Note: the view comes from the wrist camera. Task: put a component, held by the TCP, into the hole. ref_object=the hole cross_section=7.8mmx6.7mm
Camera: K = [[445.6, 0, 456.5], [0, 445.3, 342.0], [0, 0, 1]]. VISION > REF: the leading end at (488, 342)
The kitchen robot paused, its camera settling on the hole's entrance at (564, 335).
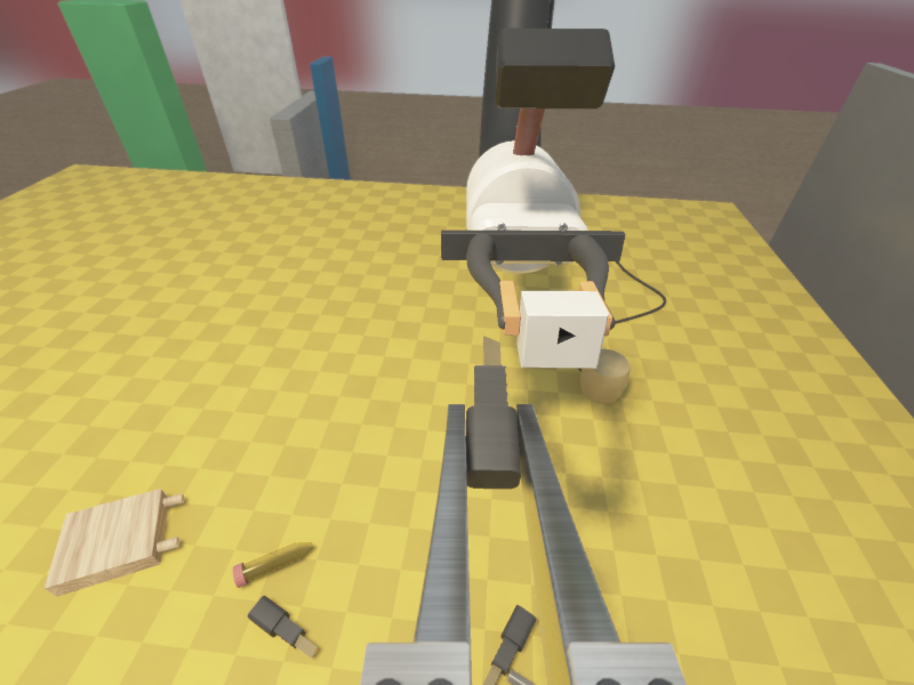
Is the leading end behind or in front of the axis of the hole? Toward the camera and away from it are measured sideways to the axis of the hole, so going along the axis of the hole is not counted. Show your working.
Leading end at (488, 342), hole at (564, 335)
Gap along the axis ≈ 5.6 mm
Pushed straight in, it lands at (488, 333)
Its miss has a component of 17.5 px toward the viewer
Scale that way ≈ 2.27 px/mm
Offset = 17.5 / 2.27 = 7.7 mm
Answer: in front
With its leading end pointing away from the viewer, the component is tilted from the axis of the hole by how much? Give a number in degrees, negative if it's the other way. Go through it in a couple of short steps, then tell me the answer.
If it were straight, the component would be seen about 33° from end-on
It's seen about 48° from end-on
Its tail end leans 48 - 33 = 15° away from the viewer, so its leading end points toward the viewer
Answer: -15
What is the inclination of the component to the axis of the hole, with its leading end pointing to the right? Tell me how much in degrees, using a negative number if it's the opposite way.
+4
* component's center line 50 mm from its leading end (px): (492, 473)
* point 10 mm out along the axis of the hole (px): (569, 351)
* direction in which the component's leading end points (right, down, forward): [0.03, -0.75, 0.66]
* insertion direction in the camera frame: [0.02, -0.55, 0.84]
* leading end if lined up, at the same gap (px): (567, 344)
